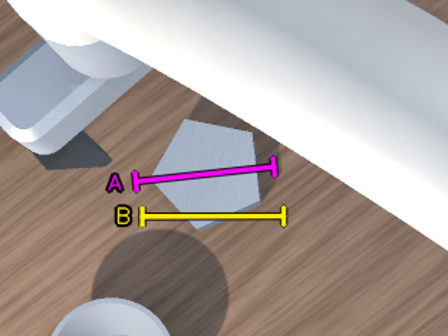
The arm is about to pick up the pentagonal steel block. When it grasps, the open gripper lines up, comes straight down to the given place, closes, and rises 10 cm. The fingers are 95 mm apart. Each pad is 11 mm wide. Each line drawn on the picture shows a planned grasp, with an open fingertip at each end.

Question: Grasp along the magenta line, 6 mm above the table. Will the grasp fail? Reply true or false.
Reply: false
